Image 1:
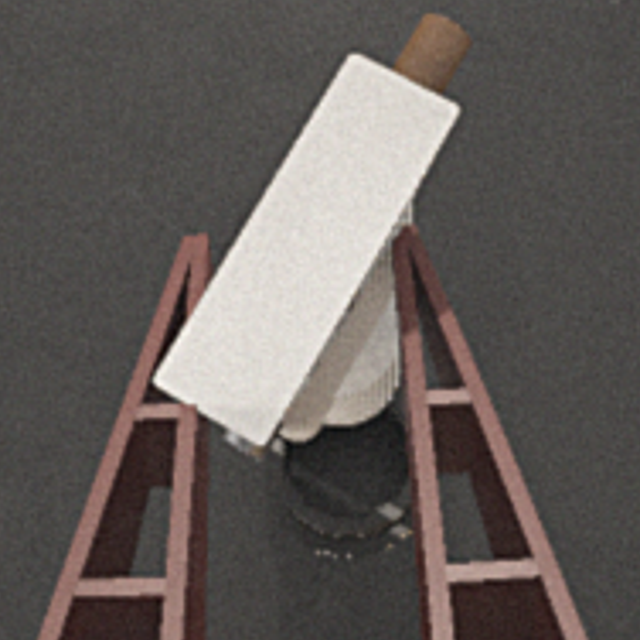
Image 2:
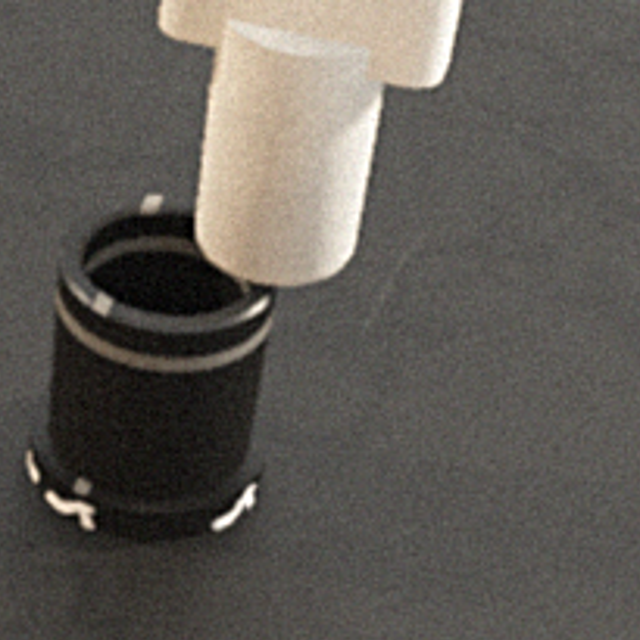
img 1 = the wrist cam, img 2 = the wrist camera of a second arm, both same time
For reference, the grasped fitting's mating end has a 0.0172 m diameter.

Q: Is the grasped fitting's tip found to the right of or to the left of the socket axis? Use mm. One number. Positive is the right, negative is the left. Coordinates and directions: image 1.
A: -1
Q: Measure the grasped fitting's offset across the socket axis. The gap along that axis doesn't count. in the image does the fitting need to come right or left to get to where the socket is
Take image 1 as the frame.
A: right
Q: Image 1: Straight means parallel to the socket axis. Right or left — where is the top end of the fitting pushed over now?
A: It is pushed over to the left.
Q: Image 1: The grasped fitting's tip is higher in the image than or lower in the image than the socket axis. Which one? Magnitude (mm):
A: Higher, 12 mm
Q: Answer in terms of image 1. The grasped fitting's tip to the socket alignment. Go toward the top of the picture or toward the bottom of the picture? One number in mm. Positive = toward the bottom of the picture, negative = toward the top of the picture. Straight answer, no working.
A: 12
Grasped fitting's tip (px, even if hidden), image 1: (341, 366)
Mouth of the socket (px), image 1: (348, 449)
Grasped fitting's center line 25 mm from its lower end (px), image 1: (332, 329)
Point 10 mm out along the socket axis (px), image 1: (348, 440)
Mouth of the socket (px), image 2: (169, 259)
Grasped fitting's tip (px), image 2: (273, 241)
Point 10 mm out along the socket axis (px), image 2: (179, 176)
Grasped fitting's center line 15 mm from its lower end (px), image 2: (292, 111)
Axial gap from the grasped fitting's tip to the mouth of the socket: 0 mm
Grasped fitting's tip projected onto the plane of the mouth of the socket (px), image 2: (273, 245)
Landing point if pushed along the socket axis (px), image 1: (341, 366)
